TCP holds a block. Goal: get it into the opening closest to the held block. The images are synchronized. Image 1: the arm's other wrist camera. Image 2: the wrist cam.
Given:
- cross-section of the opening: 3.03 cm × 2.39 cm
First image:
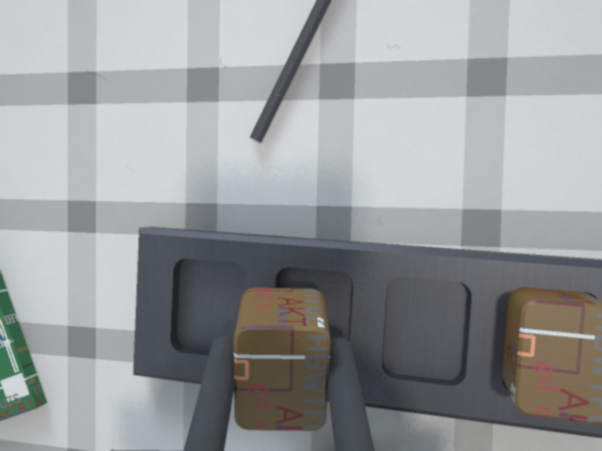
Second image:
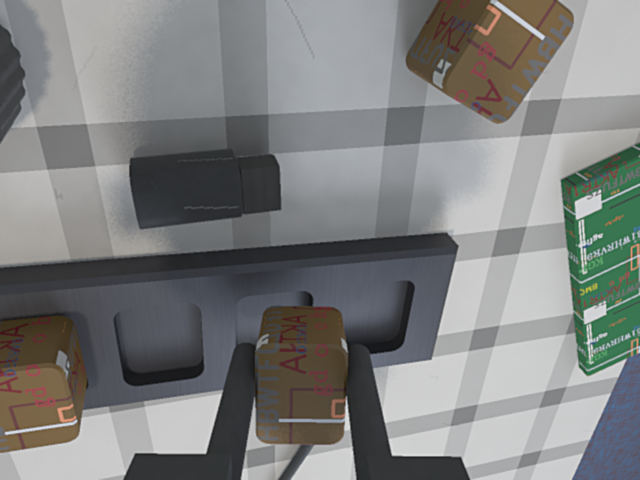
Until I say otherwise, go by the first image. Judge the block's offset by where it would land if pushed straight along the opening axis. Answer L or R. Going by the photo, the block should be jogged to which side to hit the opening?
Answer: R
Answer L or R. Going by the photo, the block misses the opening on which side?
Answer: L
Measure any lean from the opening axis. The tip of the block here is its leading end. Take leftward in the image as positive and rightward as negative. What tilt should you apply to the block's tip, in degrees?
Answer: -13°
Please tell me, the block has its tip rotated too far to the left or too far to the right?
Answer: Too far to the left.
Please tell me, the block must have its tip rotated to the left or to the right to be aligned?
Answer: To the right.
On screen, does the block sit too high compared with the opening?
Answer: No
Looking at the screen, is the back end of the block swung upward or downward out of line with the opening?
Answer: downward
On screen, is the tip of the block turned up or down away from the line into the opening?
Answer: up
